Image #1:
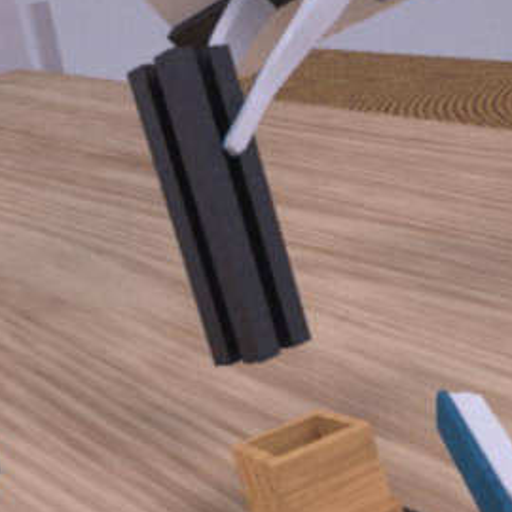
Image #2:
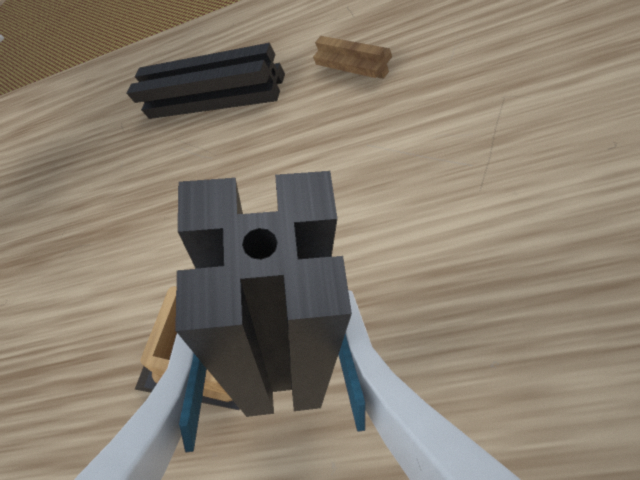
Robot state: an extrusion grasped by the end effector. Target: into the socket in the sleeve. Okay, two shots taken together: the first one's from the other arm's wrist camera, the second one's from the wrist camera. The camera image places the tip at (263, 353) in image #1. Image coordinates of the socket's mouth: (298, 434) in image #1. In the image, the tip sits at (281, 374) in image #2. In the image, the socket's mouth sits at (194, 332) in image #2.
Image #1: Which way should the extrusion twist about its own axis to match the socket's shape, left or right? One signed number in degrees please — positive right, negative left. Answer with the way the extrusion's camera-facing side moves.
-19

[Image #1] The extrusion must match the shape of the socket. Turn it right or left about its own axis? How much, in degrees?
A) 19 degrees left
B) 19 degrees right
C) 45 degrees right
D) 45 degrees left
A

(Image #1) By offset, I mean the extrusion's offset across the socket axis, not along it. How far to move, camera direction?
33 mm toward the camera.

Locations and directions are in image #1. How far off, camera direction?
33 mm too far from the camera.

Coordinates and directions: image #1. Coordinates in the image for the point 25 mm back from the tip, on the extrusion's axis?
(238, 267)

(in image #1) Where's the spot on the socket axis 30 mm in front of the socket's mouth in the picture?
(264, 316)

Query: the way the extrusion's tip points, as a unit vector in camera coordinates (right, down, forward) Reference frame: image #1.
[0.27, 0.95, 0.14]

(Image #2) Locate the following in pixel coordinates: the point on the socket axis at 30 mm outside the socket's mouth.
(172, 301)

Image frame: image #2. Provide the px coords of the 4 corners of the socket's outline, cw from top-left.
(175, 295), (235, 309), (215, 371), (152, 356)

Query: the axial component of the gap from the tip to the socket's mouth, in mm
16

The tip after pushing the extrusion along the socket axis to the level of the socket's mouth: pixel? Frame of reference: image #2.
(282, 384)

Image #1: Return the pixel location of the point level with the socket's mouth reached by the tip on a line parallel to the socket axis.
(279, 406)
